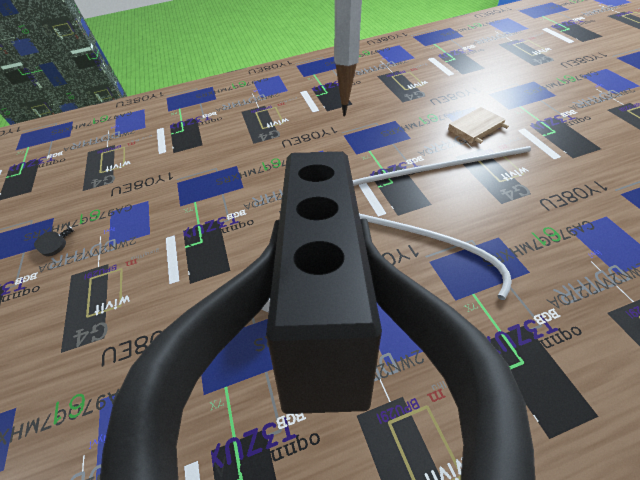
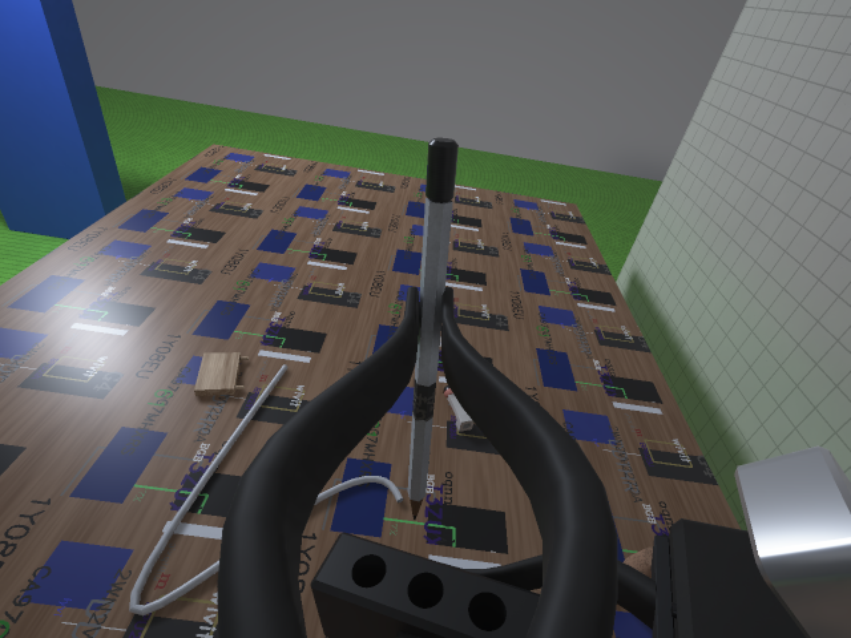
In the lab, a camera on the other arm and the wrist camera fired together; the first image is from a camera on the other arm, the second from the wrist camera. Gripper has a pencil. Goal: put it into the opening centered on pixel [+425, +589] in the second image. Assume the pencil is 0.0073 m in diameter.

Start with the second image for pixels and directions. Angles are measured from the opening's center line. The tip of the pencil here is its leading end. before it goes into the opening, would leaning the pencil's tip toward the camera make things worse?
no
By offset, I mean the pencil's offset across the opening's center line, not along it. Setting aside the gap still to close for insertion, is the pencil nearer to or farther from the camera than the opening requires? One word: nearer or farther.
farther
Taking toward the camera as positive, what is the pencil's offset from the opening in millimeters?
-12 mm
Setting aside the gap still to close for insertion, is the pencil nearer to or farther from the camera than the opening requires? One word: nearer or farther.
farther
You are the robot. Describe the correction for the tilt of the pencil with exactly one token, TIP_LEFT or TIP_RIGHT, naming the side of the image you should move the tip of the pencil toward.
TIP_RIGHT
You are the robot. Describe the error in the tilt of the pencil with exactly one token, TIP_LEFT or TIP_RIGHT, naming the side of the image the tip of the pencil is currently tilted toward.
TIP_LEFT
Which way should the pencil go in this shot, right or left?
It should go right.
